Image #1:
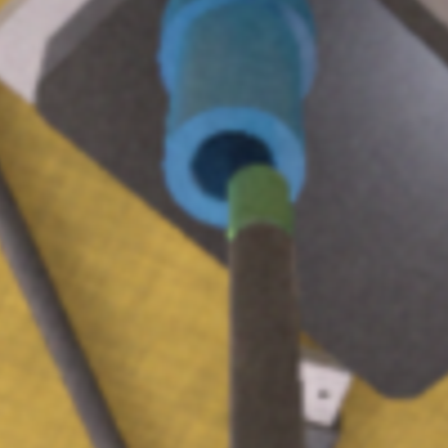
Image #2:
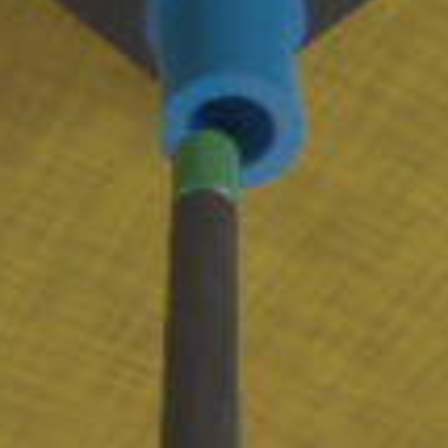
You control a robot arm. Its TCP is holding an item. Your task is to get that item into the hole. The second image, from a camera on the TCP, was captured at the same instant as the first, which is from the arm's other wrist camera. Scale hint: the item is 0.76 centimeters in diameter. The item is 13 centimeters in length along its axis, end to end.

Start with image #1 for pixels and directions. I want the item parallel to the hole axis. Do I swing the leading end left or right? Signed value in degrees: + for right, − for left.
1
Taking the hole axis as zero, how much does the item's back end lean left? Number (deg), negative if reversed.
-1
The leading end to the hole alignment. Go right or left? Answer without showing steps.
left
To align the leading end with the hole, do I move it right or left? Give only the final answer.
left
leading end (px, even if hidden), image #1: x=259, y=188
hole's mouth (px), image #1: x=234, y=168
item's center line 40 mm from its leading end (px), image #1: x=266, y=400
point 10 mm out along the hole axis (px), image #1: x=233, y=212
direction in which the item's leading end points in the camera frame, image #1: [-0.02, -0.60, 0.80]
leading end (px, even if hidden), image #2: x=205, y=152
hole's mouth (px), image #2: x=230, y=133
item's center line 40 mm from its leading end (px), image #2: x=200, y=372
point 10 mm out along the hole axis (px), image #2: x=232, y=179
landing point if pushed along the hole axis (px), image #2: x=204, y=132
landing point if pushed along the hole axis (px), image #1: x=259, y=169
